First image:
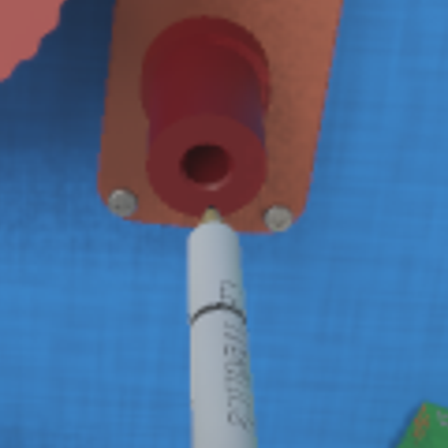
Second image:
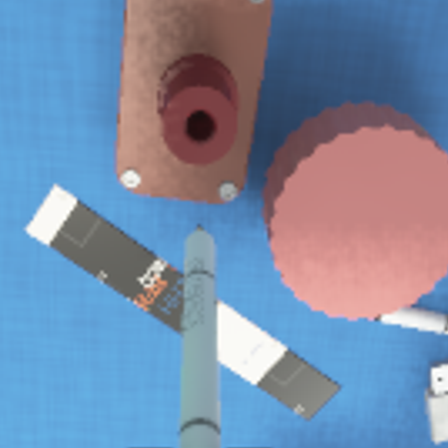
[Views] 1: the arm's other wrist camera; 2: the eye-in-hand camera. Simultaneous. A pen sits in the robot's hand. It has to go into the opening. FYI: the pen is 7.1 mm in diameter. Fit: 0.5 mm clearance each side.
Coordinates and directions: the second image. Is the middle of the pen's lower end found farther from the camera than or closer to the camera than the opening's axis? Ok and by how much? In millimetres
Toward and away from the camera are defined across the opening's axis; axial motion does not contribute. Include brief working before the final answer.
The second image: leading end at (200, 226), opening at (199, 126)
The first image: leading end at (211, 206), opening at (206, 167)
Let g be the gap along the axis, d the offset away from the second image's camera, and s the offset to the right in the second image
s ≈ -1.3 mm
In the second image it looks 22.8 mm out along the axis: 0.24 g + 0.97 d + 0.01 s = 22.8
In the first image it looks 5.6 mm out along the axis: 0.52 g - 0.85 d + 0.04 s = 5.6
Solving: g = 35.1 mm, d = 14.8 mm
Answer: 14.8 mm farther
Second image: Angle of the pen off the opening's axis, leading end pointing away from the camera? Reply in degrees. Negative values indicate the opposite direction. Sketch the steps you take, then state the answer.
If it were straight, the pen would be seen about 20° from end-on
It's seen about 24° from end-on
Its back end leans 24 - 20 = 4° farther from the camera, so its leading end points closer to the camera
Answer: -4
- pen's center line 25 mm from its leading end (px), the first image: (216, 302)
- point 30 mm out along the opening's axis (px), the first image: (208, 270)
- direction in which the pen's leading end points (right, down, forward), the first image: [-0.02, -0.38, 0.93]
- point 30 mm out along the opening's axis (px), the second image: (201, 158)
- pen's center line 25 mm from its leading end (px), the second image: (199, 272)
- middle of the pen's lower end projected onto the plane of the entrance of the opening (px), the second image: (197, 182)
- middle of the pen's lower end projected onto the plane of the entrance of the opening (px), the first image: (209, 90)
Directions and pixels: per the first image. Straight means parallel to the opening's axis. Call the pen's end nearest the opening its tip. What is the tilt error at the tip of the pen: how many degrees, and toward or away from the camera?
4° away from the camera
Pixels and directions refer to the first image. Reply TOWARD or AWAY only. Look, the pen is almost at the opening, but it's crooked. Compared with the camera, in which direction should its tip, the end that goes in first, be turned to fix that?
TOWARD
